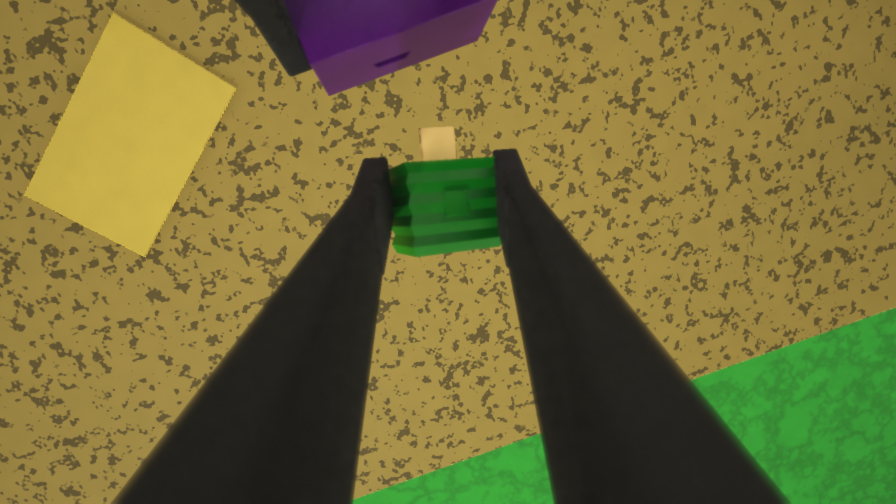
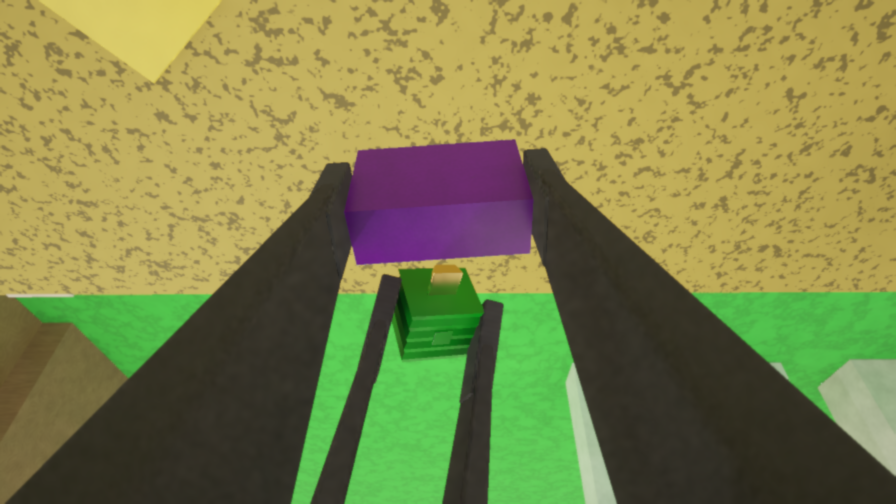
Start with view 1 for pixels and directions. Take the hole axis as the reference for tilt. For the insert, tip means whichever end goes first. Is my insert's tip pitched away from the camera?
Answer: Yes.
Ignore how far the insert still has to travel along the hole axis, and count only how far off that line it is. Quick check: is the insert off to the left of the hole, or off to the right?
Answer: It's off to the right.
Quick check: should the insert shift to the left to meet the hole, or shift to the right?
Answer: It should shift to the left.
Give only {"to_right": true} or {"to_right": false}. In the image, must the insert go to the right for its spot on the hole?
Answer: {"to_right": false}
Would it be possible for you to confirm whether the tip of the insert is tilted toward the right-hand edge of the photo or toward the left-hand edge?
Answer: It is tilted toward the right-hand edge.
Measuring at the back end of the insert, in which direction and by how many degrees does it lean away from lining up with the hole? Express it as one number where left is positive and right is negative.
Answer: +16°
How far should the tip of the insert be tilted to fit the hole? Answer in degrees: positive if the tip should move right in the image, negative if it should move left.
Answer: -16°
